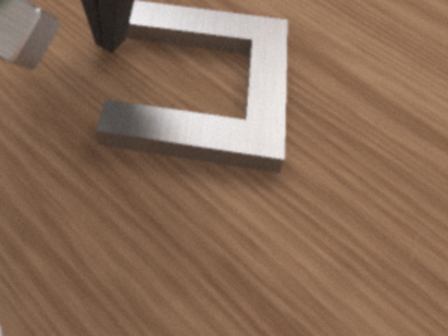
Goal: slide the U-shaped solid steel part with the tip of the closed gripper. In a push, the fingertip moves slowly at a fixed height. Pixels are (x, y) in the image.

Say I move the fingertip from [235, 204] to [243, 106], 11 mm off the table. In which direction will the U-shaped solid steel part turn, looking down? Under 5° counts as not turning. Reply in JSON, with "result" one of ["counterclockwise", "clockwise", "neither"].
{"result": "counterclockwise"}
